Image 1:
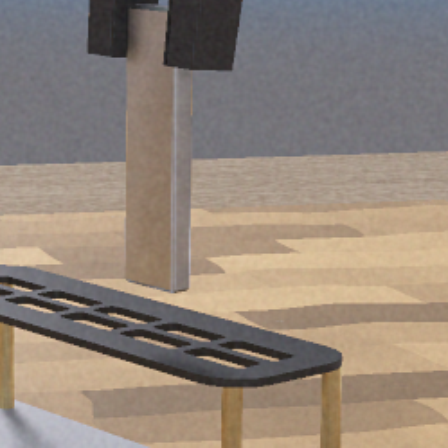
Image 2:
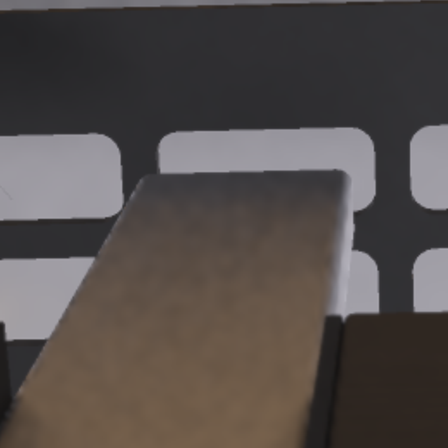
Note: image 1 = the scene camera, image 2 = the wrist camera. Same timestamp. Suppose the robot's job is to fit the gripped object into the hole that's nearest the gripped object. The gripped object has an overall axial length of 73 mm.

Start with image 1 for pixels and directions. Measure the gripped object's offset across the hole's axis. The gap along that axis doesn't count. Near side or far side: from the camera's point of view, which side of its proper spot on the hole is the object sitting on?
Near side
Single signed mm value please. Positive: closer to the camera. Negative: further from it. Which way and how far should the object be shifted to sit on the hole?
-0.7
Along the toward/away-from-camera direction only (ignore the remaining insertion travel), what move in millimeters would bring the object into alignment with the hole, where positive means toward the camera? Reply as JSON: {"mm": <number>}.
{"mm": -0.7}
